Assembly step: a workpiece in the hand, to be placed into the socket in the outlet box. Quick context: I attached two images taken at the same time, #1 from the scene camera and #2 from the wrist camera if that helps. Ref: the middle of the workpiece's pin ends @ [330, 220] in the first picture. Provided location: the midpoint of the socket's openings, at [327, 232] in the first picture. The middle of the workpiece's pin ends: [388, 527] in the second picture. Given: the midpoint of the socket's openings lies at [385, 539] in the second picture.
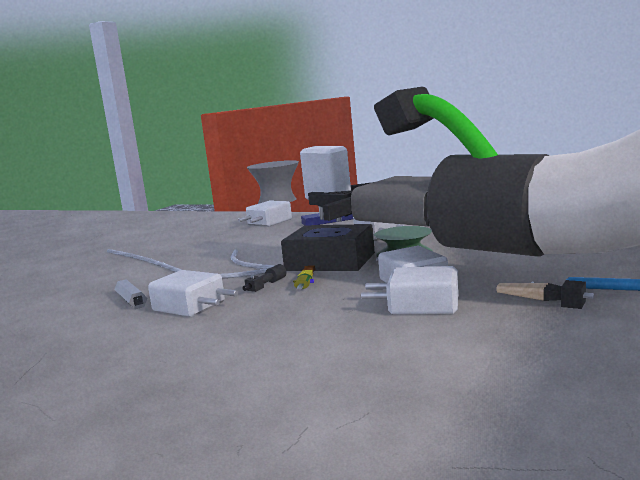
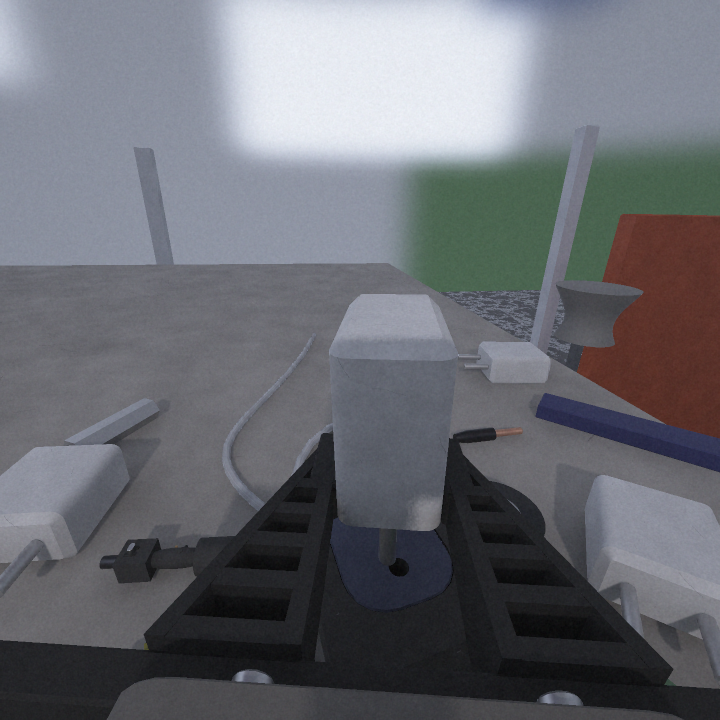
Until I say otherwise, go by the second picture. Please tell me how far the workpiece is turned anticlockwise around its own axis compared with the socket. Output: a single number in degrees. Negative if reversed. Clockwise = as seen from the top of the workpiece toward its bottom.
-25

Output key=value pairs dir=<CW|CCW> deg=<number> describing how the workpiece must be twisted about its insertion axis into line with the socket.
dir=CCW deg=25

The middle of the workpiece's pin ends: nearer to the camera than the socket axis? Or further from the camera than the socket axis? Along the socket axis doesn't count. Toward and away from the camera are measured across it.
Nearer

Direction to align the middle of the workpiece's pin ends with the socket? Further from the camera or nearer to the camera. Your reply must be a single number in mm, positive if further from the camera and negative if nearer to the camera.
5.4

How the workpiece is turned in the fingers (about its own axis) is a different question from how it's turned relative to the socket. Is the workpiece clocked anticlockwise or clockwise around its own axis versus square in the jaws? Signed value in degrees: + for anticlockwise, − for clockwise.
-2

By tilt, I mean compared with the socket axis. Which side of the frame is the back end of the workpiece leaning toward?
Left

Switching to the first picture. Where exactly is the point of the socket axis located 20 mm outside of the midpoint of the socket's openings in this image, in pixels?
[324, 209]

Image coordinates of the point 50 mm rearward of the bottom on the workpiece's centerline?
[324, 161]

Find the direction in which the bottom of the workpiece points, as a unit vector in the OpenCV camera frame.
[0.11, 0.96, 0.26]

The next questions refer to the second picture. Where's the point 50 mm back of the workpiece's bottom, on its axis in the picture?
[392, 363]

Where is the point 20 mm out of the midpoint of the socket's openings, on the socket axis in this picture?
[388, 488]

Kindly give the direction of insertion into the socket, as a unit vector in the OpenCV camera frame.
[-0.02, 0.92, 0.39]

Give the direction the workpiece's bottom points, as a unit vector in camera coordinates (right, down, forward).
[0.01, 0.92, 0.40]

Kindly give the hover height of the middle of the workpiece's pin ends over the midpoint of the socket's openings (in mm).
10.8 mm

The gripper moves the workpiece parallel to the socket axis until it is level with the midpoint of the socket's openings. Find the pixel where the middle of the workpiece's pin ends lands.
[386, 555]

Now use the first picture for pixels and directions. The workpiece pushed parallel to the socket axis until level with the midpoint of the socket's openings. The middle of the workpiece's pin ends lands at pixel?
[331, 232]

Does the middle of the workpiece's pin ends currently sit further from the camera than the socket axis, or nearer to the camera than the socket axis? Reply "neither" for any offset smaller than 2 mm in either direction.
Nearer

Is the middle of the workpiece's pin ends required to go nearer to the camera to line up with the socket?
No

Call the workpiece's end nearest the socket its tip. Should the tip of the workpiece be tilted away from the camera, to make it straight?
No

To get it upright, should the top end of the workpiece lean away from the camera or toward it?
away

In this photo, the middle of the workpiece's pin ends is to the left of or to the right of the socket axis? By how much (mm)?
Right, 4.1 mm

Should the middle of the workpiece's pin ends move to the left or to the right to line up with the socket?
Left
